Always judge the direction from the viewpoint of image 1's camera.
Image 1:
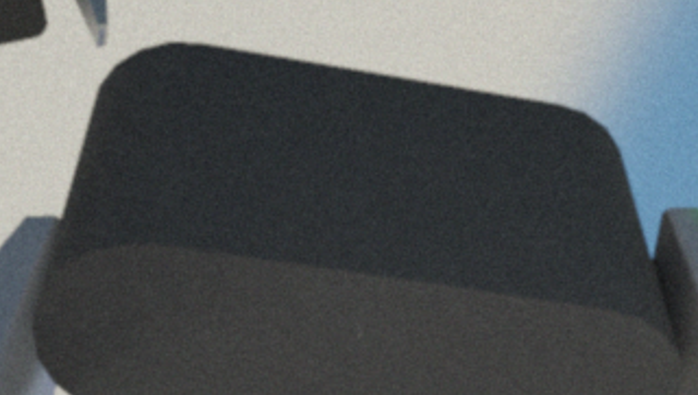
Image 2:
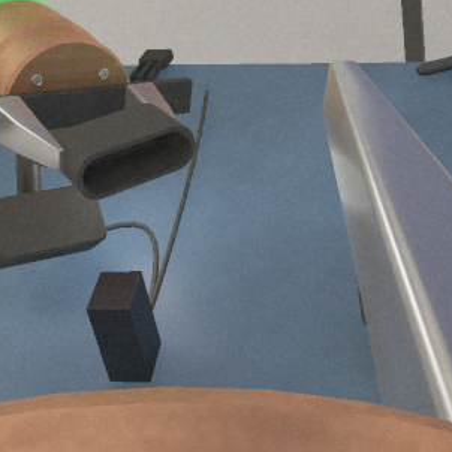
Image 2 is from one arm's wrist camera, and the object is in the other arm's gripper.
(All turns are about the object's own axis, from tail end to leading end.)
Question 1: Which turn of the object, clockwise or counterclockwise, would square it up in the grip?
Counterclockwise
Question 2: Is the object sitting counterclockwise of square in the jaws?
No
